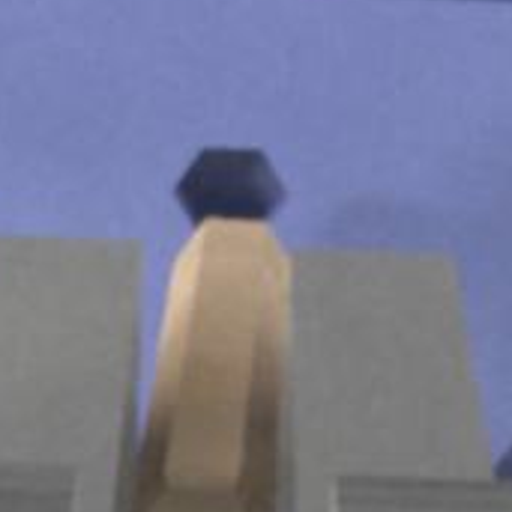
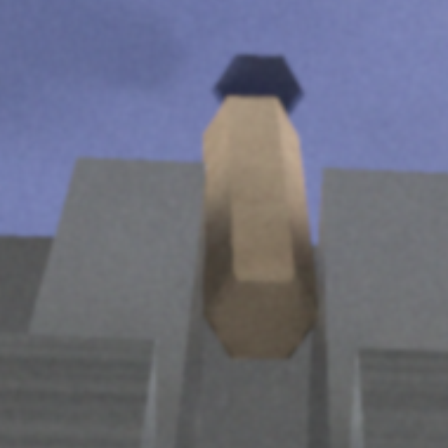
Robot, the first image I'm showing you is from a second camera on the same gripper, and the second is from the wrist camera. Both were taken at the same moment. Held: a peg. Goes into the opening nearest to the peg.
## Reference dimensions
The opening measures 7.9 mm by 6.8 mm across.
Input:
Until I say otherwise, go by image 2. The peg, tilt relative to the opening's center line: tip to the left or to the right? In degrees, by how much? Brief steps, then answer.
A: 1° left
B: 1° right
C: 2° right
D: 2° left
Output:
Tip at x=250, y=133
20 mm back along its center line: x=258, y=257
If it were straight, that would be at x=246, y=262
The difference has a component of 12.0 px to the right
At about 14.83 px/mm, that's 12.0 / 14.83 = 0.8 mm
Its tail end leans asin(0.8 / 20) = 2° that way, so its tip points to the left
Answer: D

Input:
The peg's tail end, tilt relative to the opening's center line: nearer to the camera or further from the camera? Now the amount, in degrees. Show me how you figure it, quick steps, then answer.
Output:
If it were straight, the peg would be seen about 26° from end-on
It's seen about 25° from end-on
Its tail end leans 26 - 25 = 1° nearer to the camera, so its tip points further from the camera
Answer: nearer, 1°

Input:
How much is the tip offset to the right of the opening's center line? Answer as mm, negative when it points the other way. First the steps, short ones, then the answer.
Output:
Tip at x=250, y=133, opening at x=258, y=92
Gap along the axis ≈ 8.8 mm
Pushed straight in, it lands at x=251, y=87
Its miss has a component of 6.4 px to the left
Scale that way ≈ 11.93 px/mm
Offset = 6.4 / 11.93 = 0.5 mm
Answer: -0.5
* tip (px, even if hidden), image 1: x=235, y=262
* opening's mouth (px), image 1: x=230, y=194
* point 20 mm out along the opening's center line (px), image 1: x=221, y=346
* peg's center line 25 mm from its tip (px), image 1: x=203, y=497
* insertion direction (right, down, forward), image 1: [0.00, -0.49, 0.87]
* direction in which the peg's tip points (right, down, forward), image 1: [0.04, -0.50, 0.86]
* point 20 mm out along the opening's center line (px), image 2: x=255, y=206
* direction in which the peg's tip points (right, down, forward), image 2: [-0.07, -0.45, 0.89]
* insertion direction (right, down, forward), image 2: [-0.02, -0.47, 0.88]
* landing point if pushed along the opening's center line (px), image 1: x=238, y=200

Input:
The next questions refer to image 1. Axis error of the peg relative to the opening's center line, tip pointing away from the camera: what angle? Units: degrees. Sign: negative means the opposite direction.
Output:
-1
